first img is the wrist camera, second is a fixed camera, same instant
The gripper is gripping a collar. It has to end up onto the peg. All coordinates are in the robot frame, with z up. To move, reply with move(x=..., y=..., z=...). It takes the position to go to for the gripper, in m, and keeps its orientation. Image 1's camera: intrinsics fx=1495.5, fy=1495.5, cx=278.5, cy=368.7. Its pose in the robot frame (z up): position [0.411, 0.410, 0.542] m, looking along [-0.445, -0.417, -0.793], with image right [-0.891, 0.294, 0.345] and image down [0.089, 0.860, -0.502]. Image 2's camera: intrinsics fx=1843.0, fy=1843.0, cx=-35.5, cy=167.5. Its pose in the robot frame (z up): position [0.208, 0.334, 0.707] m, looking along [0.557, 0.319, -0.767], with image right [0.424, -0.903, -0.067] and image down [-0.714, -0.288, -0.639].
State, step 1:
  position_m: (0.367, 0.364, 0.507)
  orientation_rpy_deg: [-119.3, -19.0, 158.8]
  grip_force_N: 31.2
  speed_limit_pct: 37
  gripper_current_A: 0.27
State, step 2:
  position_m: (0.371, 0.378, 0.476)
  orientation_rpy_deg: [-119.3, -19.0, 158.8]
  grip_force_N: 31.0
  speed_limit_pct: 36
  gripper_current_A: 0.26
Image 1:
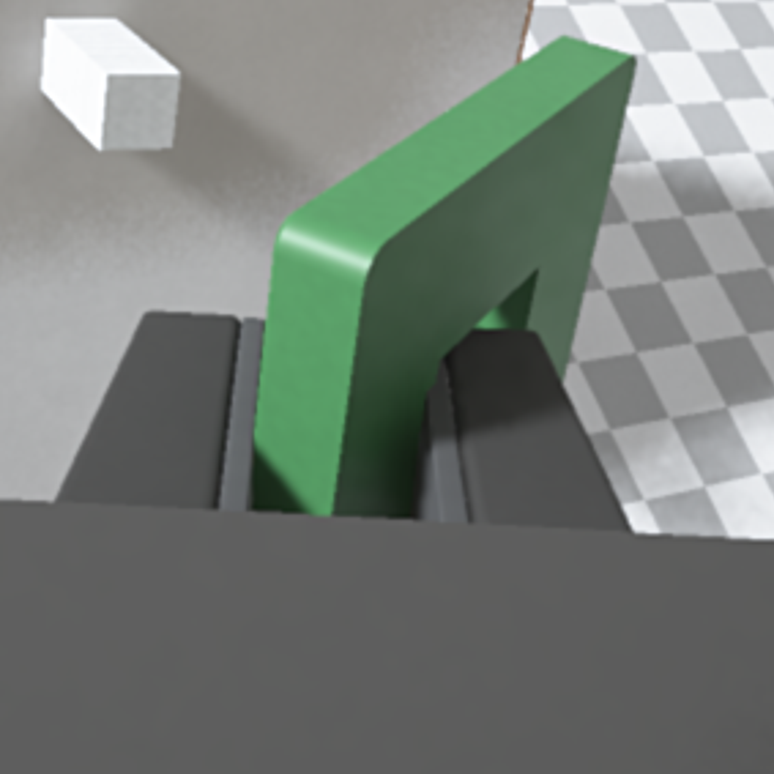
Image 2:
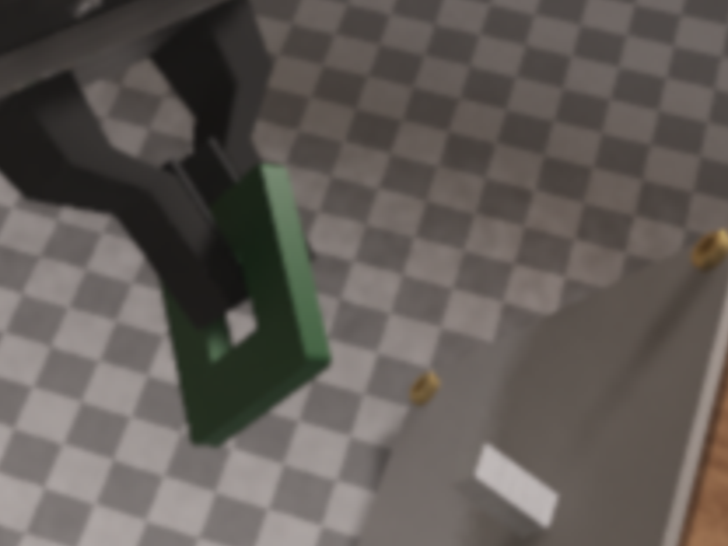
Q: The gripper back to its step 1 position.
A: move(x=0.367, y=0.364, z=0.507)
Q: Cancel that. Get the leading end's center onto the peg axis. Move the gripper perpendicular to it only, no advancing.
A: move(x=0.371, y=0.378, z=0.477)
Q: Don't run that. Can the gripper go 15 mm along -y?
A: move(x=0.371, y=0.363, z=0.476)
